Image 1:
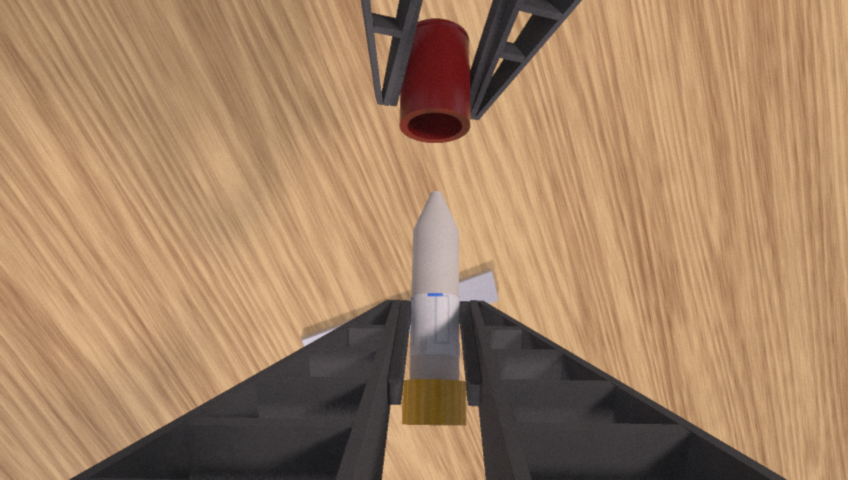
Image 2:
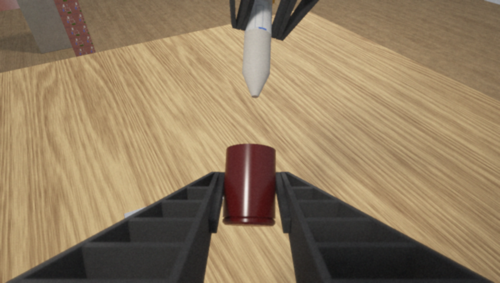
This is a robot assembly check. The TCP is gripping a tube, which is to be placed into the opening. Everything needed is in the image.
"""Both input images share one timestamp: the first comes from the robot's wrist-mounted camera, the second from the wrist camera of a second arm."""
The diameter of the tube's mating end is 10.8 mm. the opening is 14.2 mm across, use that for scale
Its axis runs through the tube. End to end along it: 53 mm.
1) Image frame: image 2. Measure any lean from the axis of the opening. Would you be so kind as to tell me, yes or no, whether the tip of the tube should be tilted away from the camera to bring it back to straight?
No
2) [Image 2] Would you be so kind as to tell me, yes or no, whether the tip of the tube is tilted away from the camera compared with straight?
Yes
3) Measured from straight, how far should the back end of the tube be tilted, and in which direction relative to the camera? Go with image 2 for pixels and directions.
2.4°, away from the camera
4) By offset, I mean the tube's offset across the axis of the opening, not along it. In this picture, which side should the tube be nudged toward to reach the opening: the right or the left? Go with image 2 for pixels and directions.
It should be nudged toward the left.
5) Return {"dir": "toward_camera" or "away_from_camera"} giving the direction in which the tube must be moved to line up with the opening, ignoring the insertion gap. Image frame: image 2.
{"dir": "away_from_camera"}
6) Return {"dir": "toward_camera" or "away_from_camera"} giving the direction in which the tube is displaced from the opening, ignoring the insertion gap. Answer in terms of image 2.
{"dir": "toward_camera"}
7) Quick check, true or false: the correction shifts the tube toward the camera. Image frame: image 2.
False
